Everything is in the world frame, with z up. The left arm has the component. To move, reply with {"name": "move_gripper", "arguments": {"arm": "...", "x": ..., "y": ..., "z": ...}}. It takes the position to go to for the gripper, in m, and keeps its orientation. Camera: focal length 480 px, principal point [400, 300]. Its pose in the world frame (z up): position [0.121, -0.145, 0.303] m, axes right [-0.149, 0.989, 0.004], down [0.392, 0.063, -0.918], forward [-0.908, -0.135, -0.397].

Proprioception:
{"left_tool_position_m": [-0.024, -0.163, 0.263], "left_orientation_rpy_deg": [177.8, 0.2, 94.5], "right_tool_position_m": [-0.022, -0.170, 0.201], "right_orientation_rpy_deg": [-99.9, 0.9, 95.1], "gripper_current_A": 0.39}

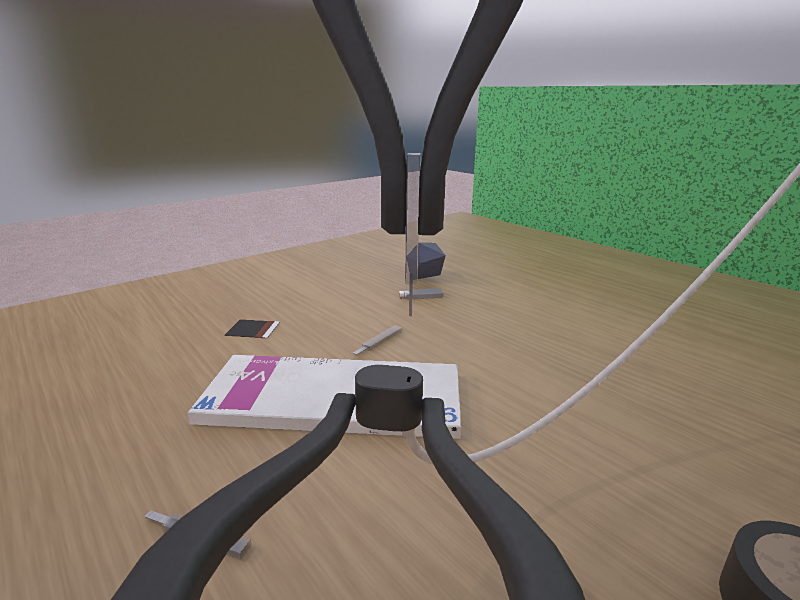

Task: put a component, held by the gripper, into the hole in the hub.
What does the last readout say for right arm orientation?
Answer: [-99.9, 0.9, 95.1]

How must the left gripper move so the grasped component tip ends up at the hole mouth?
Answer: {"name": "move_gripper", "arguments": {"arm": "left", "x": -0.021, "y": -0.163, "z": 0.240}}
